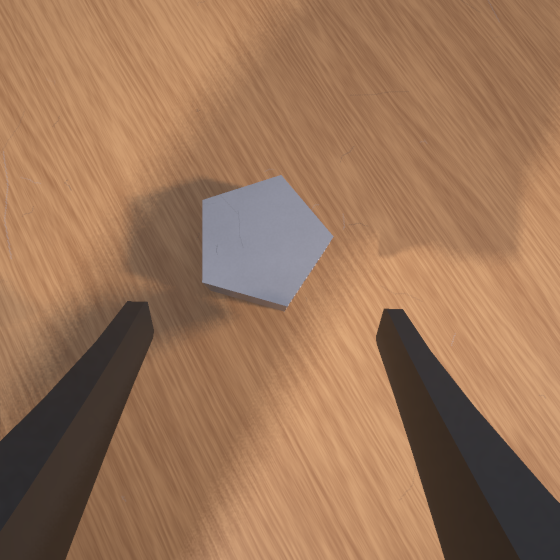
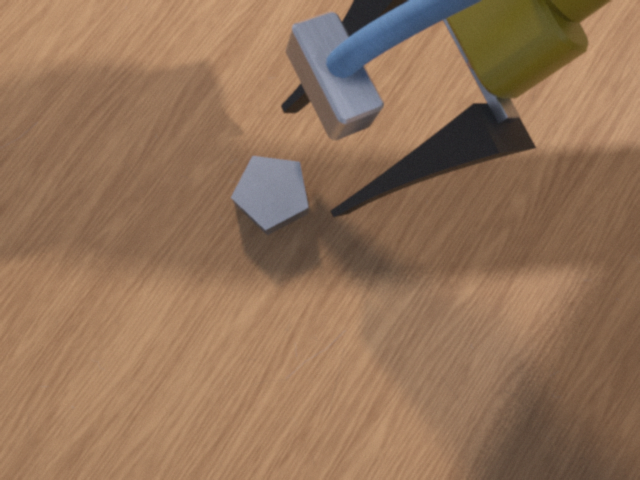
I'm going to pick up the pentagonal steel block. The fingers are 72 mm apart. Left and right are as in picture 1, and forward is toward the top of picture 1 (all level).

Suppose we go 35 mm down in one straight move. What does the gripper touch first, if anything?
The table
